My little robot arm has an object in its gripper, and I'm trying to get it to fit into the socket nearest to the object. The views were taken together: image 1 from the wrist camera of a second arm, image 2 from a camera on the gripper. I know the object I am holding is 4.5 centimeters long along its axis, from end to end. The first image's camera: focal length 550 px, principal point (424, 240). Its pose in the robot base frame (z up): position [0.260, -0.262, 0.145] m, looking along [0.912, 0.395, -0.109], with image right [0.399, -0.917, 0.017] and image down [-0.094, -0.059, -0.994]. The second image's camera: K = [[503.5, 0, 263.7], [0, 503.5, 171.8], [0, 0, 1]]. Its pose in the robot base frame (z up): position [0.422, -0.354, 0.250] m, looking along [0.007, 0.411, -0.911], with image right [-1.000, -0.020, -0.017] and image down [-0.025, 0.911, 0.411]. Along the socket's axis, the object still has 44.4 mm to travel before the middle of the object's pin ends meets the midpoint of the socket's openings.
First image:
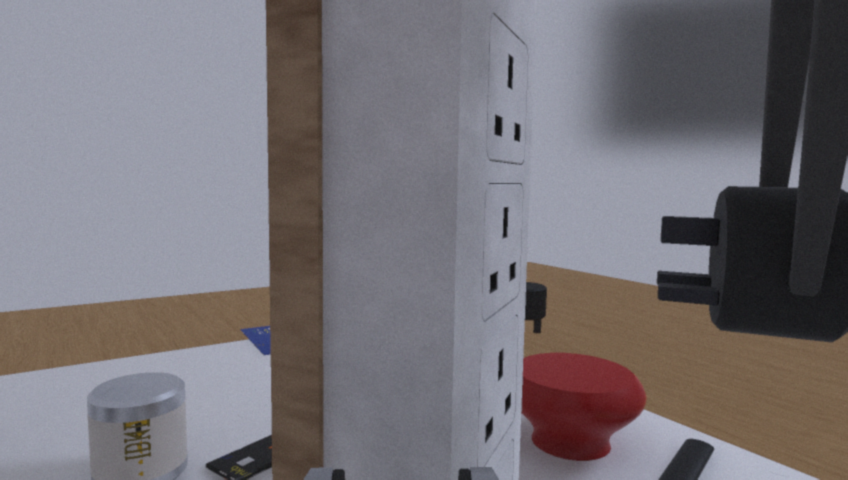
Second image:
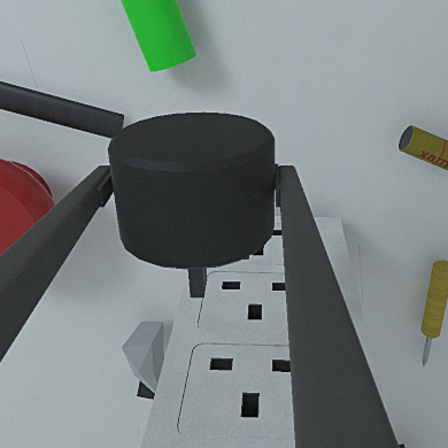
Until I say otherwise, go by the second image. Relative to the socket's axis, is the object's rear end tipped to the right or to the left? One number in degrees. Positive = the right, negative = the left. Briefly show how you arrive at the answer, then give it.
Leading end at (201, 274)
30 mm back along its center line: (196, 185)
If it were straight, that would be at (198, 185)
The difference has a component of 2.6 px to the left
At about 3.6 px/mm, that's 2.6 / 3.6 = 0.7 mm
Its rear end leans asin(0.7 / 30) = 1° that way, so its leading end points to the right
=> -1
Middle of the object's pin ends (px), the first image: (659, 253)
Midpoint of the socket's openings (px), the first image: (504, 246)
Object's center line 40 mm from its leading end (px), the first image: (815, 263)
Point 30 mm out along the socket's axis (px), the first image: (605, 253)
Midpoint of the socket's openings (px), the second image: (251, 386)
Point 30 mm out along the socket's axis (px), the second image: (252, 315)
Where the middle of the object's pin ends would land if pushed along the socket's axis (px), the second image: (205, 382)
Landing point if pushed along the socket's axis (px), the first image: (516, 244)
